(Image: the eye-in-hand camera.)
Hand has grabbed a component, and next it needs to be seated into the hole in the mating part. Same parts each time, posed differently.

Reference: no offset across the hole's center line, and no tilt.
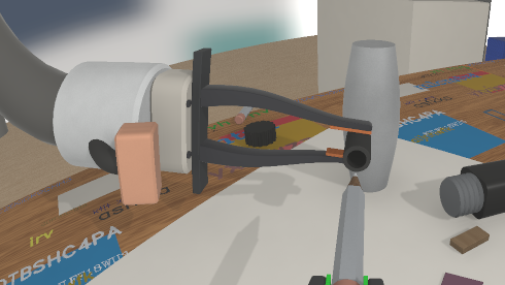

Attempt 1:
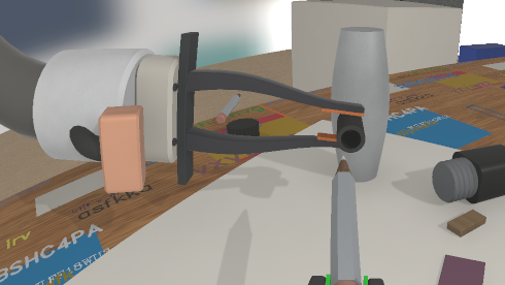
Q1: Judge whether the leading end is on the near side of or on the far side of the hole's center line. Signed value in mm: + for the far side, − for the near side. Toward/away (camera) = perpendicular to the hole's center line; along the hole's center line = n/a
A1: +3.1
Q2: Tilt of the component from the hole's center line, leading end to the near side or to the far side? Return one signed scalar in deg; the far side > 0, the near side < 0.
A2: -8
